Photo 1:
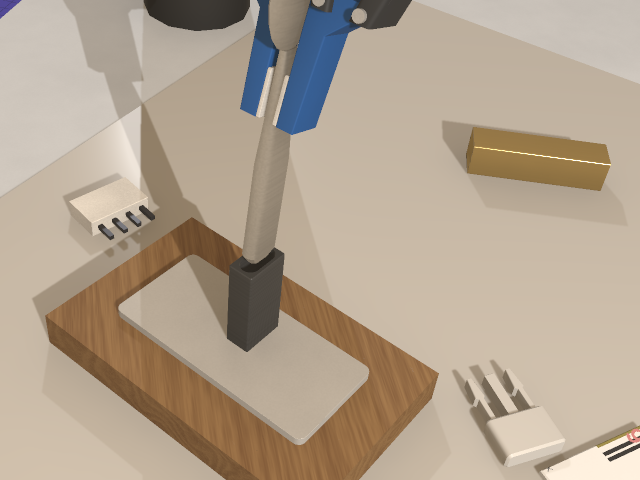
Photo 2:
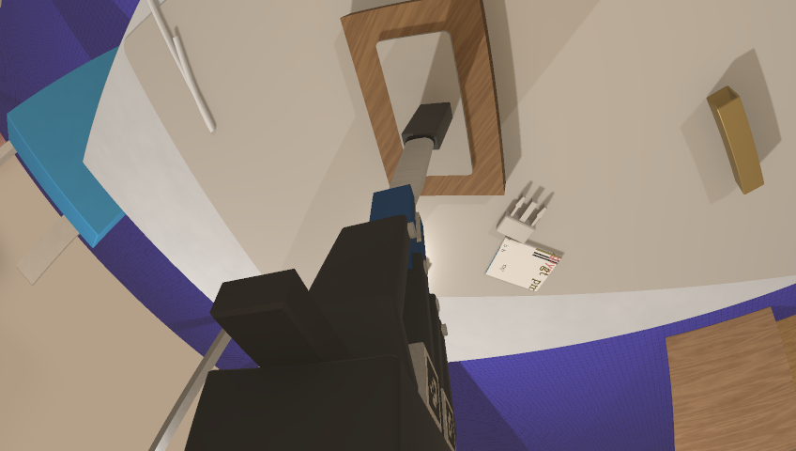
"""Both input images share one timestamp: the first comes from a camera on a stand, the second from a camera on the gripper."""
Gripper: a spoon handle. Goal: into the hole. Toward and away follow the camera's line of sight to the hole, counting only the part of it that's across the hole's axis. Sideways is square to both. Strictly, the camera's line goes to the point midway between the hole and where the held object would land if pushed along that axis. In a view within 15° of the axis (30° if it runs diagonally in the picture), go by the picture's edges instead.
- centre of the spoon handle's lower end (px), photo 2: [420, 141]
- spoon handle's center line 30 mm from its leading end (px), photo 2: [411, 169]
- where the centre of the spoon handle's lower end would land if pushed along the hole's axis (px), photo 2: [420, 141]
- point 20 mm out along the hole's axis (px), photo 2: [410, 160]
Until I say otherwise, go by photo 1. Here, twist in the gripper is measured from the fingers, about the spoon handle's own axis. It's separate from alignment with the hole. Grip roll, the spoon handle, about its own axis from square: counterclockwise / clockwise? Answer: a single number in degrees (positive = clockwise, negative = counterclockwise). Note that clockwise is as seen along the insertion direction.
+0.4
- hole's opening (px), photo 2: [420, 141]
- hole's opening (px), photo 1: [257, 259]
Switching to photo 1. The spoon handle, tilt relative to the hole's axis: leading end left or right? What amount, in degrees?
left, 3.6 degrees
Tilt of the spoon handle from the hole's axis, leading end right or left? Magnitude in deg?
left, 3.6 degrees
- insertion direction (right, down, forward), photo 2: [0.29, -0.65, 0.70]
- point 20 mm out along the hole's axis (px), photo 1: [260, 220]
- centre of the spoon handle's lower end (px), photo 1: [257, 257]
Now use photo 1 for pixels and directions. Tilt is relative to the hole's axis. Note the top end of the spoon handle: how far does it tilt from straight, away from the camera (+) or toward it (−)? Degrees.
5.1°
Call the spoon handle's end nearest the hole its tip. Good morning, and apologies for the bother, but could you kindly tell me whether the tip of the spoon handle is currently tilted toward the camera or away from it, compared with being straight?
Toward
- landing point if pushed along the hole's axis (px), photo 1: [257, 258]
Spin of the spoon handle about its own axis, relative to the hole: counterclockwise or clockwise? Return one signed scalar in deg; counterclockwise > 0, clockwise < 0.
+2.3
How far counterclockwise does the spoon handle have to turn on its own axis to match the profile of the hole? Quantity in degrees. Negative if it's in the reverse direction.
-2.3
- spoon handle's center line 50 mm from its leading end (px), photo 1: [273, 148]
